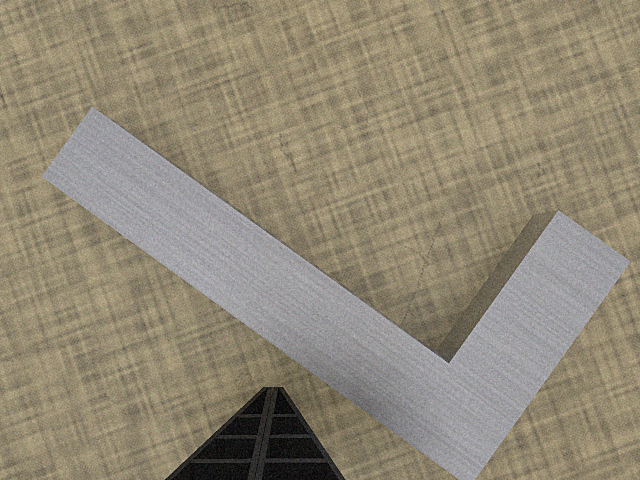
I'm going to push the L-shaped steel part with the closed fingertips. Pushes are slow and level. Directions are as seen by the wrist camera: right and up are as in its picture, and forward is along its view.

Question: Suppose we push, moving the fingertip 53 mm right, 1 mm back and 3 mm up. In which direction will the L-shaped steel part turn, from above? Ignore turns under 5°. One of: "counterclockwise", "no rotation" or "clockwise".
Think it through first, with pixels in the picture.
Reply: The push goes from (274, 408) to (442, 398).
In the picture, it goes mostly right.
The center of mass is at (345, 296).
The push's line passes below the center of mass.
Pushing right, below the center of mass, turns it counterclockwise.
Answer: counterclockwise
